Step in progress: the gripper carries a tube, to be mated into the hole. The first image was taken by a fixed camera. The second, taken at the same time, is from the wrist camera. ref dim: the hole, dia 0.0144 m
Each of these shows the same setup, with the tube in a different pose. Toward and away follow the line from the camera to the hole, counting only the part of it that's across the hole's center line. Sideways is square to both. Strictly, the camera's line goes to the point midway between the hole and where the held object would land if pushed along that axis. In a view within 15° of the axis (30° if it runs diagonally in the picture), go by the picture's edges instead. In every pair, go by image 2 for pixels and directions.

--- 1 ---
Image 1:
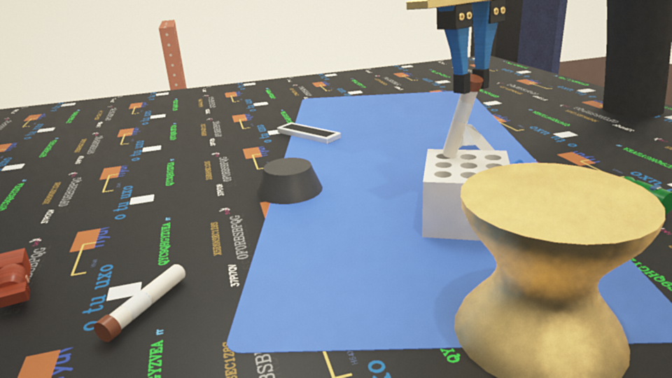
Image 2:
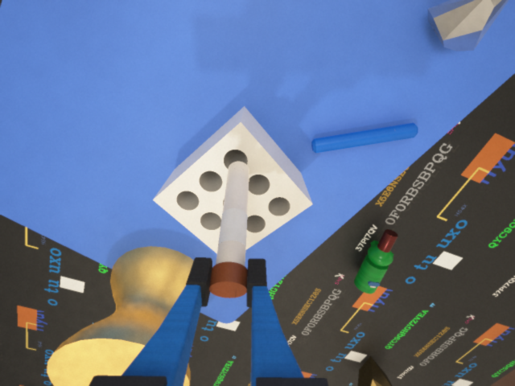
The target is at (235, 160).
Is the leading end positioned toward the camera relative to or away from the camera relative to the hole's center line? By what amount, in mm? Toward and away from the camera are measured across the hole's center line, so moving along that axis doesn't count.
away, 3.5 mm
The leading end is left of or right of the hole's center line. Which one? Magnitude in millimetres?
right, 2.7 mm
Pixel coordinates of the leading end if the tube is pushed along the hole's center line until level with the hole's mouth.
(239, 167)

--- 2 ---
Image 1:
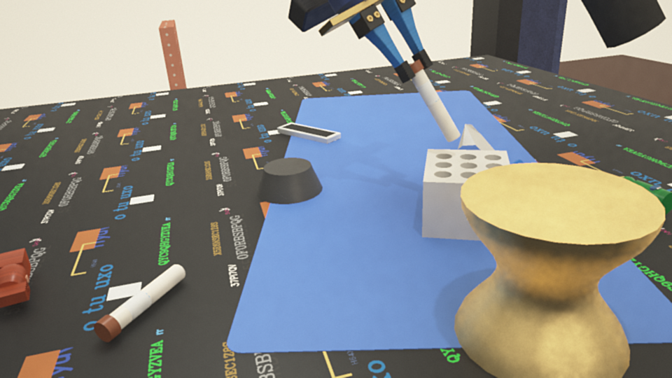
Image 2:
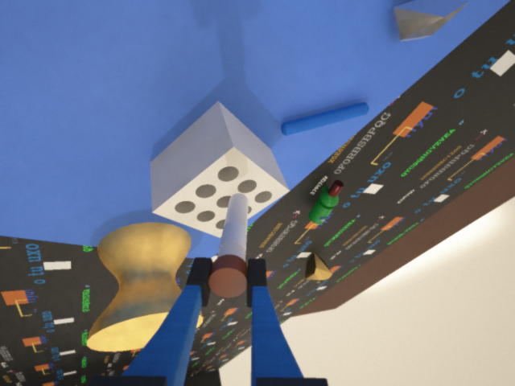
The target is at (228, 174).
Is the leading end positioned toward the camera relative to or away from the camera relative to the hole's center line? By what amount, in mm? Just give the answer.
away, 8.5 mm
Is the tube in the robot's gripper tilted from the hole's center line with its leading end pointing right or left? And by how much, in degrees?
right, 10°
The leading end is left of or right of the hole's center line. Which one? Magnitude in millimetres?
right, 1.7 mm
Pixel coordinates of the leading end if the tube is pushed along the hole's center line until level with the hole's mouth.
(233, 181)

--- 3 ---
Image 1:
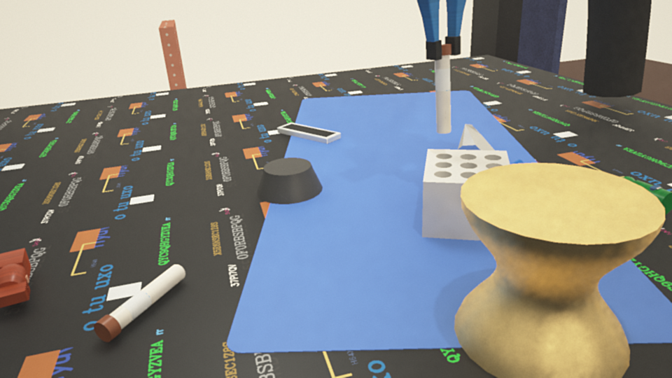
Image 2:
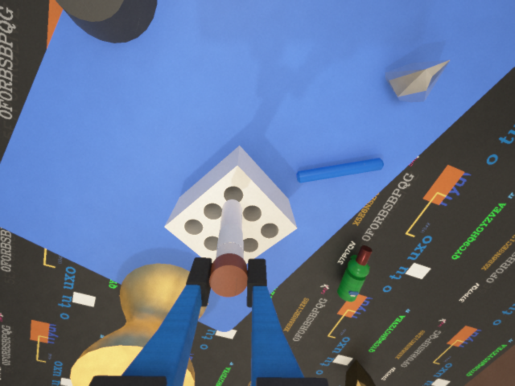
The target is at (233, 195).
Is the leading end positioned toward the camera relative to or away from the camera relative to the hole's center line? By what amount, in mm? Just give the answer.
toward, 1.5 mm
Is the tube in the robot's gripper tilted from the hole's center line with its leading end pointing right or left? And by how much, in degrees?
left, 1°
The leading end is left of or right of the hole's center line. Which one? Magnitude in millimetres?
right, 0.1 mm
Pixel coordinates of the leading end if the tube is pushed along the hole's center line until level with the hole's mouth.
(233, 193)

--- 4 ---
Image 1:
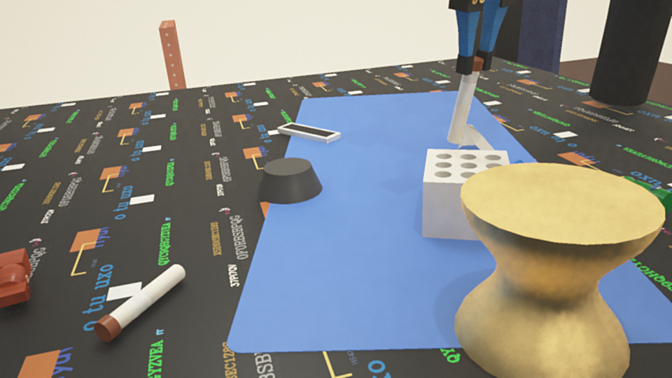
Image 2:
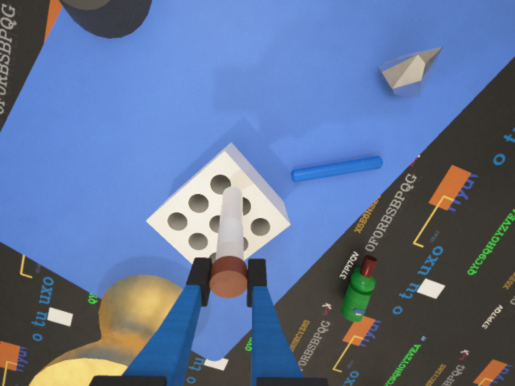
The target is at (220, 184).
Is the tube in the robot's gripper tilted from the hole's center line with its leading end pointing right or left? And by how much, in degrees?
left, 7°
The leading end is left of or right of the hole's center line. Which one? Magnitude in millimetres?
right, 9.5 mm
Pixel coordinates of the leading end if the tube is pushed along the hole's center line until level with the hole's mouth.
(234, 188)

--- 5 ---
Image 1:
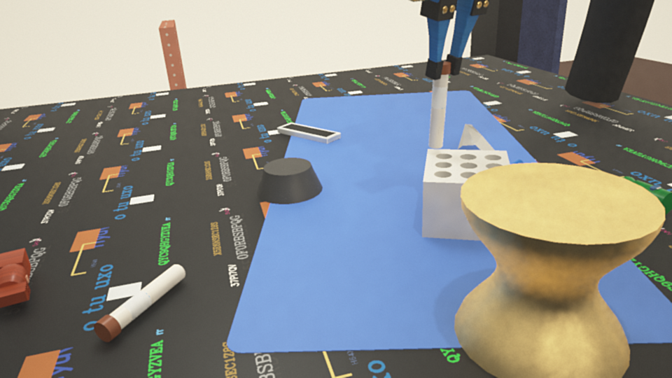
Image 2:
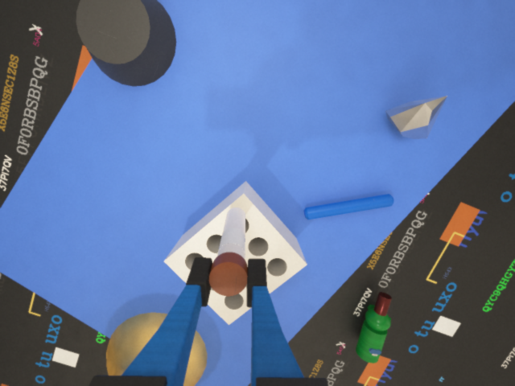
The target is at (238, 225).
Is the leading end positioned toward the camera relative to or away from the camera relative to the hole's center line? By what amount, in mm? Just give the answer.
toward, 8.9 mm
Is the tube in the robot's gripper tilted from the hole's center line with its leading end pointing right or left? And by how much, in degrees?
left, 2°
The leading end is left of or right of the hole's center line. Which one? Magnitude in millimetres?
left, 3.0 mm
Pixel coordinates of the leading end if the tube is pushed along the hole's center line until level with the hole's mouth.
(236, 212)

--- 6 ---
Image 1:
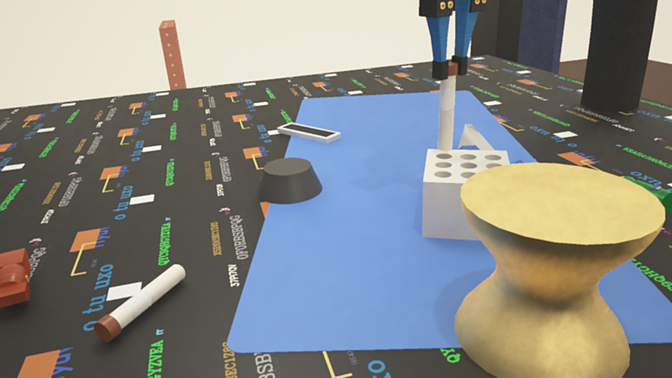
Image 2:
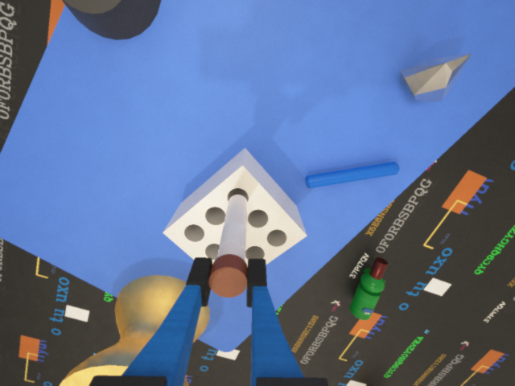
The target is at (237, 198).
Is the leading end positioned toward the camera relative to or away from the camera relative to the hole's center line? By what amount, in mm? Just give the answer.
away, 0.3 mm
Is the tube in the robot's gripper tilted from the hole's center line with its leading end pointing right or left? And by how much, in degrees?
0°
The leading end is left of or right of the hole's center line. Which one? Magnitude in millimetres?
right, 0.5 mm
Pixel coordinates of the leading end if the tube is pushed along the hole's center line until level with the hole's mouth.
(238, 198)
